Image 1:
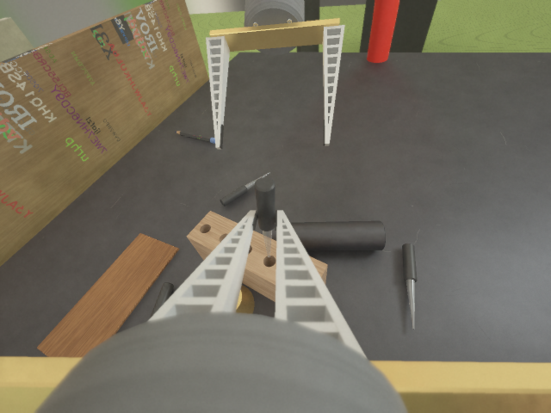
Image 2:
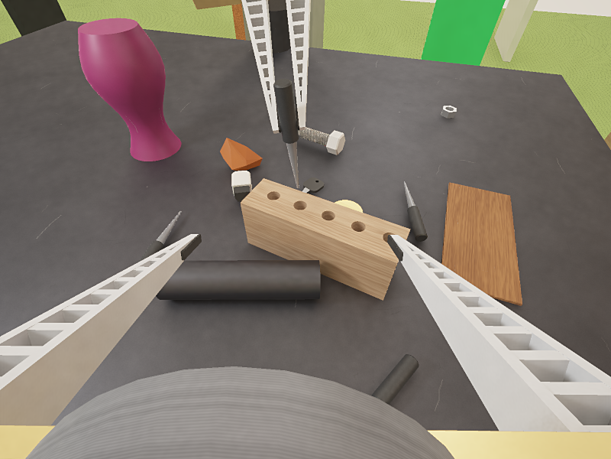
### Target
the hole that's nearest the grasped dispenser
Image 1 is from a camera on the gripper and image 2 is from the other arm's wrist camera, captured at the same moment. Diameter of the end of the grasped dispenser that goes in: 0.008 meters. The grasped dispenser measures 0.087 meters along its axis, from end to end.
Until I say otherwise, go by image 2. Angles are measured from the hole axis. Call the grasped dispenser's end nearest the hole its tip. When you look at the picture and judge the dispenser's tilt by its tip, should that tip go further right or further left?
The tip should go further left.
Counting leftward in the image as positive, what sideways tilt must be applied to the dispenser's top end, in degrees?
-6°
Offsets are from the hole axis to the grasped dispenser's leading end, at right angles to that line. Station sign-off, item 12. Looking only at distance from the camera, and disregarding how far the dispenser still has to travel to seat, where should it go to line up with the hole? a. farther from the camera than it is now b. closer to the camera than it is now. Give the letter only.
b
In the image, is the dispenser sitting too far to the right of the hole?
No
